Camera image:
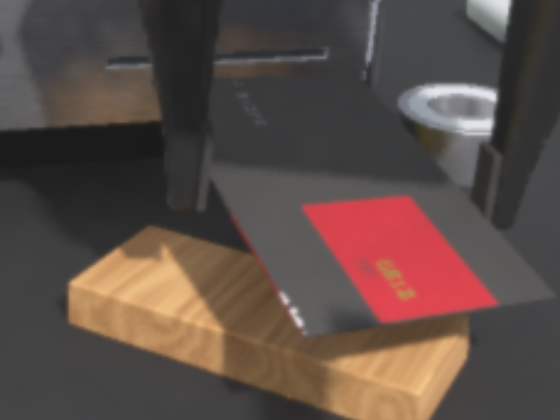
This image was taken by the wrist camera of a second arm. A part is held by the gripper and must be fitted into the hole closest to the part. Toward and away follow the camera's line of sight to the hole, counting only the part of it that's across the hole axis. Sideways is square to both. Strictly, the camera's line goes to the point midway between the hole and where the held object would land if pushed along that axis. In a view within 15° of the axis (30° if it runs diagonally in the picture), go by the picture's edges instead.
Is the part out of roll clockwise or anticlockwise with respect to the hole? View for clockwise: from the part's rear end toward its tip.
clockwise
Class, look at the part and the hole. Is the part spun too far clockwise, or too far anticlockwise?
clockwise
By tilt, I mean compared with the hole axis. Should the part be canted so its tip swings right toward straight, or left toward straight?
Right
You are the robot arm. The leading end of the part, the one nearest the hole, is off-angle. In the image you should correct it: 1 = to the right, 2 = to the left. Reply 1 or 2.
1
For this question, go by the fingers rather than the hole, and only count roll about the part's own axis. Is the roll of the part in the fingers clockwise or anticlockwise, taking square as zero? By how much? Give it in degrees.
2° clockwise
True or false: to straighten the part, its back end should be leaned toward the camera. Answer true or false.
true
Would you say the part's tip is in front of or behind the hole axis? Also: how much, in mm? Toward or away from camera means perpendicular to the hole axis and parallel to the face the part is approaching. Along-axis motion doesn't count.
3.6 mm behind
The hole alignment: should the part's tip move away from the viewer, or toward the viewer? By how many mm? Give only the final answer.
3.6 mm toward
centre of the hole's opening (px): [219, 57]
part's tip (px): [259, 77]
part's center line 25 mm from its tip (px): [301, 133]
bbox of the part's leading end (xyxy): [156, 74, 351, 82]
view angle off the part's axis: 38°
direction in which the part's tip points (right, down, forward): [-0.44, -0.45, 0.78]
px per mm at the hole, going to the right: 4.0
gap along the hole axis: 15.3 mm
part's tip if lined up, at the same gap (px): [231, 78]
